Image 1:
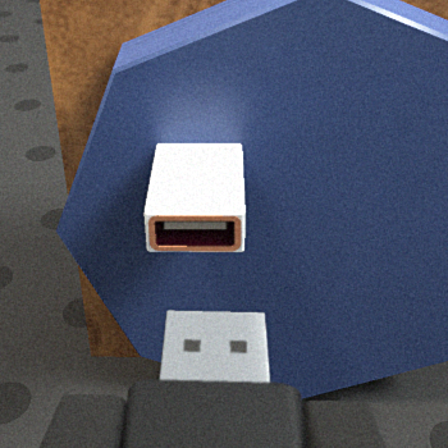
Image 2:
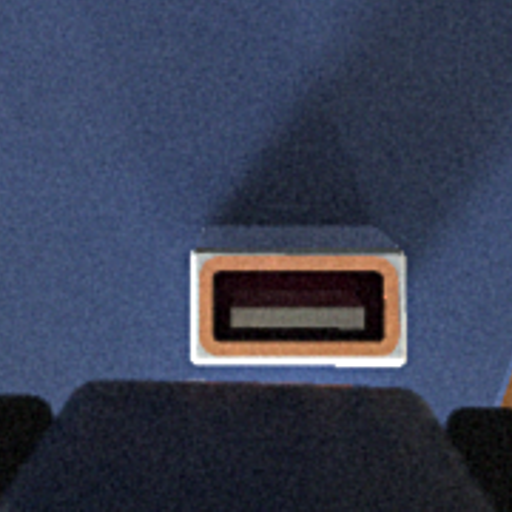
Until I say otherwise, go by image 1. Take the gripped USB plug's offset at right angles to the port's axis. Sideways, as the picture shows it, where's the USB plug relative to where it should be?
Too far right
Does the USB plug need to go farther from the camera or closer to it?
Farther from the camera, by 4 mm.
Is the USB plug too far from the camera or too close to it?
Too close to the camera, by 4 mm.
